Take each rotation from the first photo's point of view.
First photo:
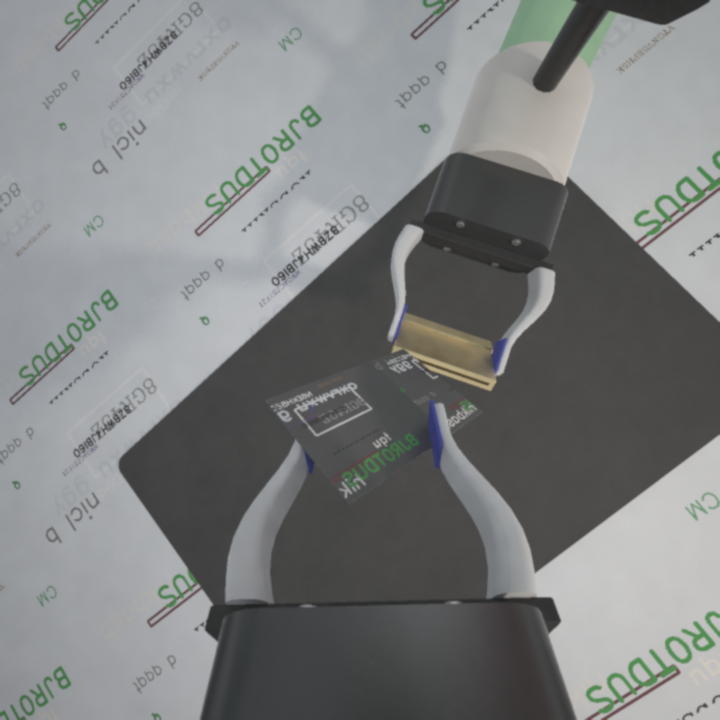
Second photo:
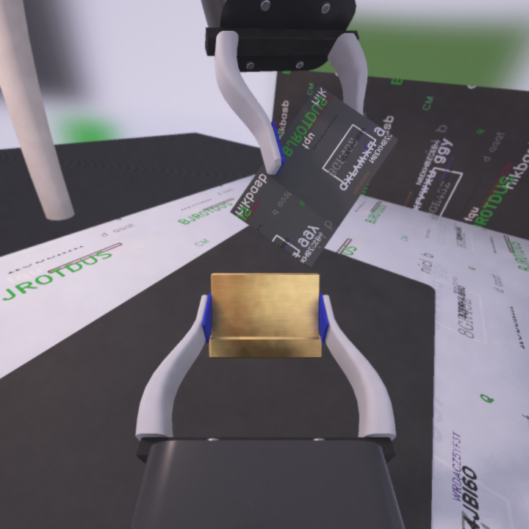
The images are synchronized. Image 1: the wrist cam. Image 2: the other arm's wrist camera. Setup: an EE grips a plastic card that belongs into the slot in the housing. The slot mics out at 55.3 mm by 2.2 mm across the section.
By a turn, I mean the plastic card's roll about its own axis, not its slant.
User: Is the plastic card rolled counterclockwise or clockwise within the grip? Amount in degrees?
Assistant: clockwise, 24°
